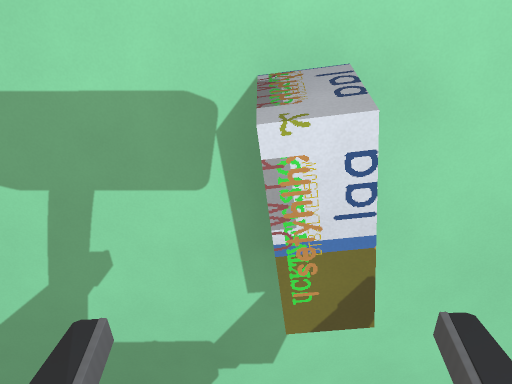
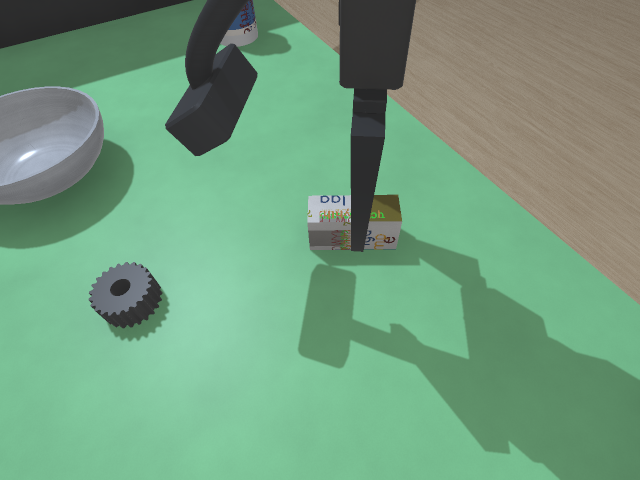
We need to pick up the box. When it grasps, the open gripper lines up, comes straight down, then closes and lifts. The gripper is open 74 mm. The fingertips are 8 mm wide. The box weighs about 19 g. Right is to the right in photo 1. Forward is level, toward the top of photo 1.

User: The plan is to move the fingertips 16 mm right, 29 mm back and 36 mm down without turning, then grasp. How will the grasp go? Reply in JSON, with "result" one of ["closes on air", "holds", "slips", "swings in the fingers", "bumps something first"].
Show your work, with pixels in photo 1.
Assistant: Open fingertips: (206, 302) and (427, 298)
Their height above the table: 26 mm
Way in: clear.
The fingers overlap it by 11 mm from their tips.
Width at the pads: 27 mm
Once gripped, the pads press on it head-on.
Weight: about 19 g
Center of mass: (316, 203), 35 mm horizontally from the middle of where it's gripped
The pads can hold that.
Answer: {"result": "holds"}

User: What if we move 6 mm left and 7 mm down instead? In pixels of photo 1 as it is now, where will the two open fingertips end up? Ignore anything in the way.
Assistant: (94, 303) and (398, 298)

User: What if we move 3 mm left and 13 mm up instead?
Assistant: (78, 380) and (444, 375)
